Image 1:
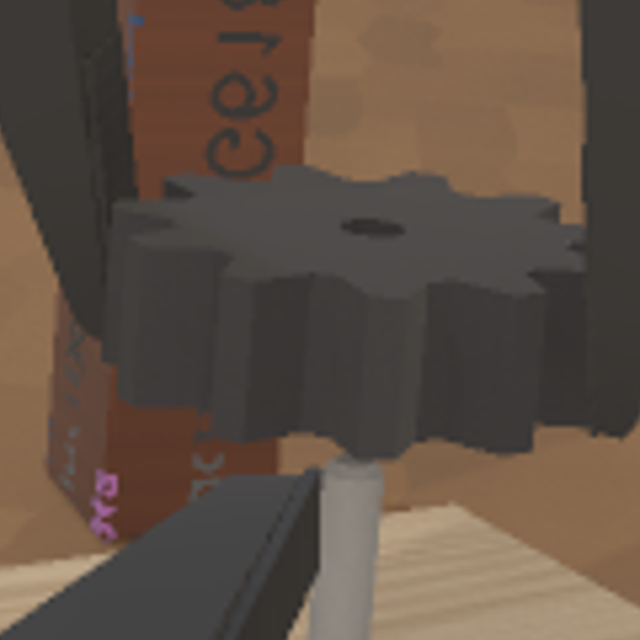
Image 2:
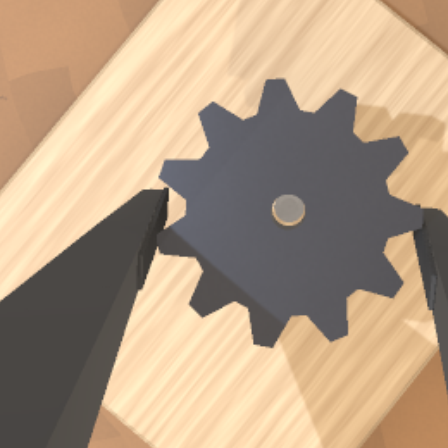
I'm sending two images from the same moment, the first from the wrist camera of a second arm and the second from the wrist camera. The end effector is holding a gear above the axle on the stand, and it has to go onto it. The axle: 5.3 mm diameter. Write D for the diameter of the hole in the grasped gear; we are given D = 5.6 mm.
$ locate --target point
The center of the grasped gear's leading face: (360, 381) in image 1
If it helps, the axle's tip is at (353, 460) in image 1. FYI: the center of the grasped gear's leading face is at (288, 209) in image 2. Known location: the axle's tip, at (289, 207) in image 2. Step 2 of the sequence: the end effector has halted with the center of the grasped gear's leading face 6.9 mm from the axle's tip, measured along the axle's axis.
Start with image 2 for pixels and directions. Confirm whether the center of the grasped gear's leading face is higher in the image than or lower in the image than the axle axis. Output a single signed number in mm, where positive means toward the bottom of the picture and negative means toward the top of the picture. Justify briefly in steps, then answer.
Leading end at (288, 209), axle at (289, 207)
Gap along the axis ≈ 6.9 mm
Pushed straight on, it lands at (289, 207)
Its miss has a component of 0.0 px toward the top of the picture
Scale that way ≈ 5.74 px/mm
Offset = 0.0 / 5.74 = 0.0 mm
=> 0.0

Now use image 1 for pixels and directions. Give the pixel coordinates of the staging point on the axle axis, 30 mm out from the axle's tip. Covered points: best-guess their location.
(383, 110)

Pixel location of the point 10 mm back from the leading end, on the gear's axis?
(370, 265)

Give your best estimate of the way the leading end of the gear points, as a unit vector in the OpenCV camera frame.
[-0.11, 0.97, 0.21]

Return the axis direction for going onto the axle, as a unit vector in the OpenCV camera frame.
[-0.11, 0.97, 0.21]

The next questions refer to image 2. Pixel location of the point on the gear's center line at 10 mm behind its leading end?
(288, 211)

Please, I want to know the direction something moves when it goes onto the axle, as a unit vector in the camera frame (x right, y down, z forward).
[0.00, 0.07, 1.00]

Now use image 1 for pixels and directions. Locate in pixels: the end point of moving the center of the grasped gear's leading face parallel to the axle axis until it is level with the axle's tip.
(353, 460)
